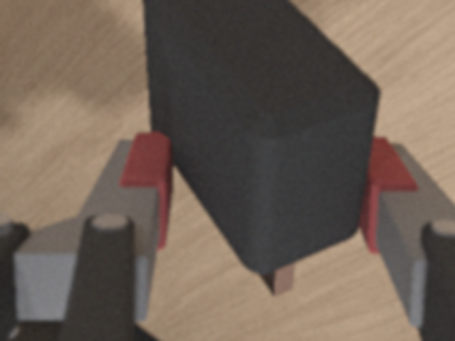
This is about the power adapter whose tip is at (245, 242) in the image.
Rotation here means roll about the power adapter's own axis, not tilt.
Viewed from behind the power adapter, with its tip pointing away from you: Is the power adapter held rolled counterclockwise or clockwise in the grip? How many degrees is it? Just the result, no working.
Counterclockwise, 28°
